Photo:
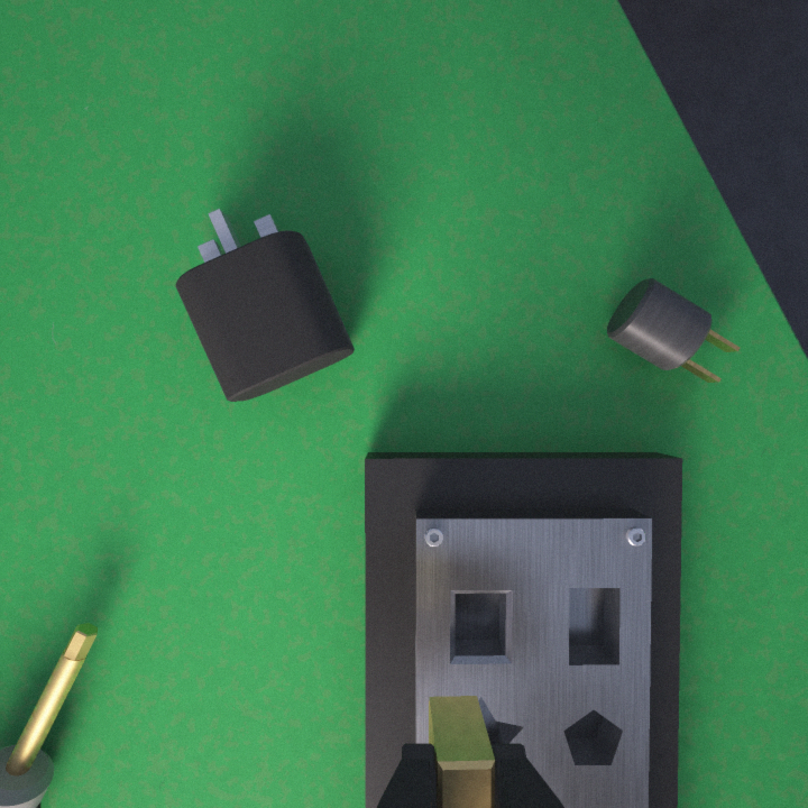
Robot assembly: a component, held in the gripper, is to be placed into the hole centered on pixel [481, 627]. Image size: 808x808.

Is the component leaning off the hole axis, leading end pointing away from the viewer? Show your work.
Leading end at (452, 724)
20 mm back along its center line: (465, 795)
If it were straight, that would be at (462, 793)
The difference has a component of 3.1 px away from the viewer
At about 5.0 px/mm, that's 3.1 / 5.0 = 0.6 mm
Its tail end leans asin(0.6 / 20) = 2° that way, so its leading end points toward the viewer
Answer: no
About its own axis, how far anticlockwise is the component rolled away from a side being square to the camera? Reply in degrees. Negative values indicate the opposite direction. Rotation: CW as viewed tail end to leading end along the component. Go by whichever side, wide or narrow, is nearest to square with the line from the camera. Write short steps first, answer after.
Across its leading end, its midline runs from (432, 725) to (471, 724)
Square to the camera, that would run from (432, 728) to (471, 721)
So it's rolled about 11° clockwise
Answer: -11
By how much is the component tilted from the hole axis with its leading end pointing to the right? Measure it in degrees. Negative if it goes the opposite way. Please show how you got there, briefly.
Leading end at (452, 724)
20 mm back along its center line: (465, 795)
If it were straight, that would be at (462, 793)
The difference has a component of 1.9 px to the right
At about 5.11 px/mm, that's 1.9 / 5.11 = 0.4 mm
Its tail end leans asin(0.4 / 20) = 1° that way, so its leading end points to the left
Answer: -1
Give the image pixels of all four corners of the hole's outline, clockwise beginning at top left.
(455, 595), (507, 595), (506, 658), (455, 658)
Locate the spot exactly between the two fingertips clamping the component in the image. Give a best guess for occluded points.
(460, 762)
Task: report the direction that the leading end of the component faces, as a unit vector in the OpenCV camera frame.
[-0.03, -0.05, 1.00]
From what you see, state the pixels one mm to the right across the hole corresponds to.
3.1
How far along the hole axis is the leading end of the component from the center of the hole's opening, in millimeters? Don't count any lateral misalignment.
42.3 mm
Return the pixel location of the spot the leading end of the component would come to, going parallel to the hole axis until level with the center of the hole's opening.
(438, 636)
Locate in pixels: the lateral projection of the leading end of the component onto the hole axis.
(510, 712)
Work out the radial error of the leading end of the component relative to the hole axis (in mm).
14.1 mm
